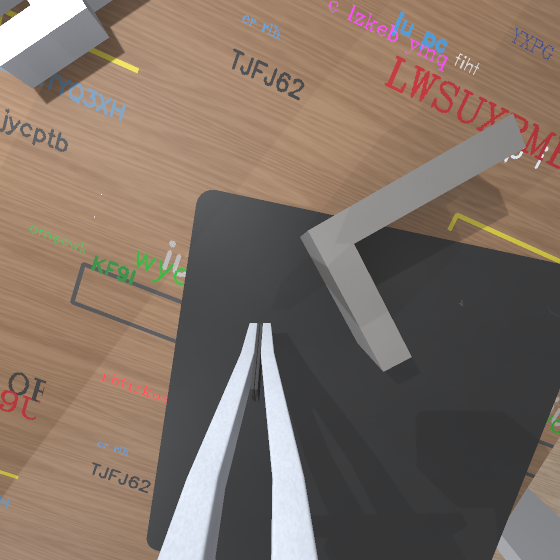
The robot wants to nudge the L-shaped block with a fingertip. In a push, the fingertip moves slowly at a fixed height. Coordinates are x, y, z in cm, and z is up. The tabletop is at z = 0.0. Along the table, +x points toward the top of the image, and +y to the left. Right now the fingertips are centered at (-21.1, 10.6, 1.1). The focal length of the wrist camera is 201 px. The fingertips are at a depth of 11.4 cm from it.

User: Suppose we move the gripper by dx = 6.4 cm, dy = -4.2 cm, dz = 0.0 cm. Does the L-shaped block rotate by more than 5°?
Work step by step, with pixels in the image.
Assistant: The push goes from (260, 330) to (337, 213).
In the image, it goes mostly up.
The center of mass is at (378, 240). Projected to the push's height, it's at (374, 241).
The push's line passes left of the center of mass.
Pushing up, left of the center of mass, turns it clockwise.
Answer: Yes.

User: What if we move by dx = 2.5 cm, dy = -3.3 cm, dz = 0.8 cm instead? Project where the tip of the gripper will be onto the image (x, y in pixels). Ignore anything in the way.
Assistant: (323, 288)

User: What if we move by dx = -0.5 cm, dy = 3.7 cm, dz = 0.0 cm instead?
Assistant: (195, 338)
